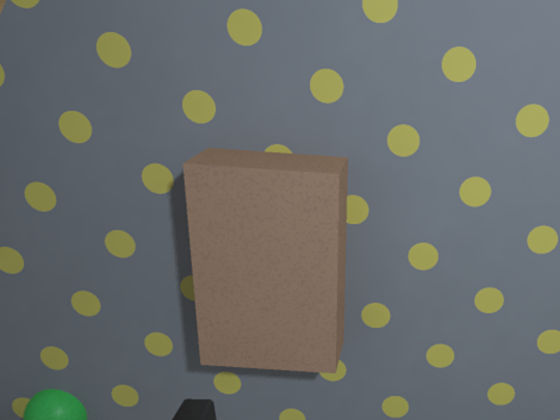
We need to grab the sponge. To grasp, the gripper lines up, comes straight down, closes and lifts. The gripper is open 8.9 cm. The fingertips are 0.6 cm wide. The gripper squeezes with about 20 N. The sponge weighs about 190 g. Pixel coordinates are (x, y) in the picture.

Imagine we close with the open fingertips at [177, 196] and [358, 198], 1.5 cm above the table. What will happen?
It's held firmly, and lifts cleanly.
